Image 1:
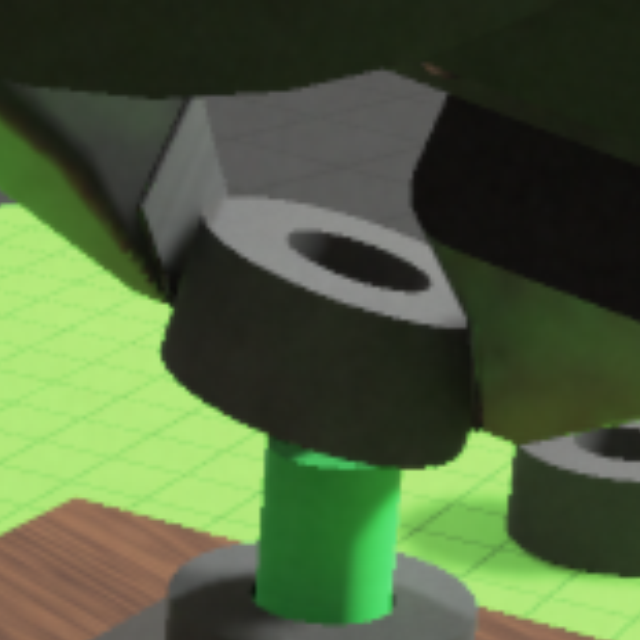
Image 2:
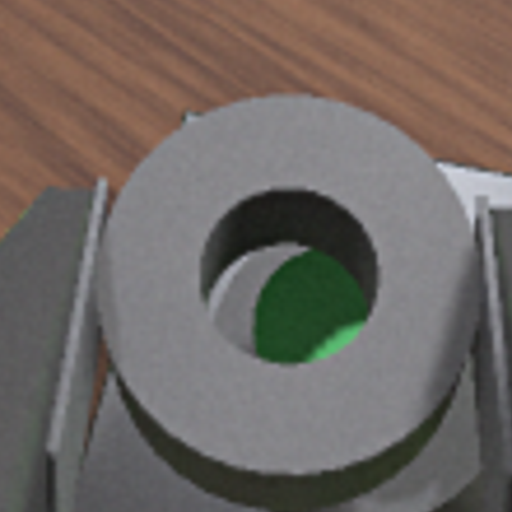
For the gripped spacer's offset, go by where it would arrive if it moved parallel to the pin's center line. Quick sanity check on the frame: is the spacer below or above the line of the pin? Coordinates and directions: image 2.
Below
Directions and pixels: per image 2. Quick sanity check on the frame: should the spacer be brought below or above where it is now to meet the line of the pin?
Above
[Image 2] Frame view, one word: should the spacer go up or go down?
up
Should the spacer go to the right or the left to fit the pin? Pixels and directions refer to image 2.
It should go to the right.
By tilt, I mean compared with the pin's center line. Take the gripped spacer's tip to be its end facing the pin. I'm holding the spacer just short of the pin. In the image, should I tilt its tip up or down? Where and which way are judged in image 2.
Up
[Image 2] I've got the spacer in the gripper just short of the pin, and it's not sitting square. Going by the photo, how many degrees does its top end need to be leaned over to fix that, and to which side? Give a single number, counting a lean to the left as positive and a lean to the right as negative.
14°
